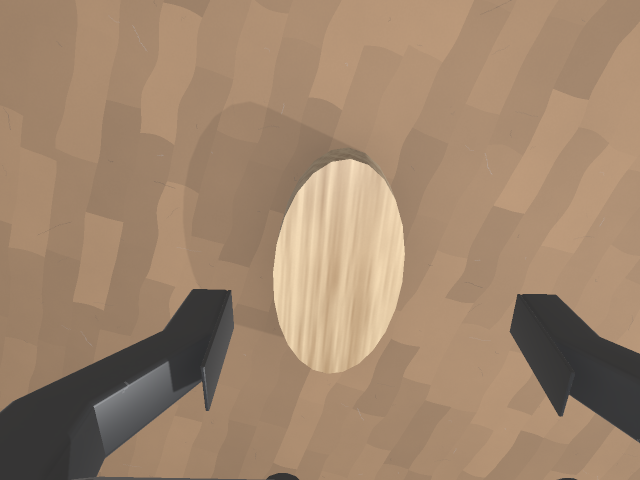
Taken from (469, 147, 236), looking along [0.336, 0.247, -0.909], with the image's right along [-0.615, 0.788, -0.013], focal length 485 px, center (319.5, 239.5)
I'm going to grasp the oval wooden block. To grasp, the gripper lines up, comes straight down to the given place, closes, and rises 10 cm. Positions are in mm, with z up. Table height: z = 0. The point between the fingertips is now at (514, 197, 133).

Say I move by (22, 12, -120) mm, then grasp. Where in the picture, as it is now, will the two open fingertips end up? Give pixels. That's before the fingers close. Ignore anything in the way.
(270, 218) and (412, 220)

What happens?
It's held firmly, and lifts cleanly.
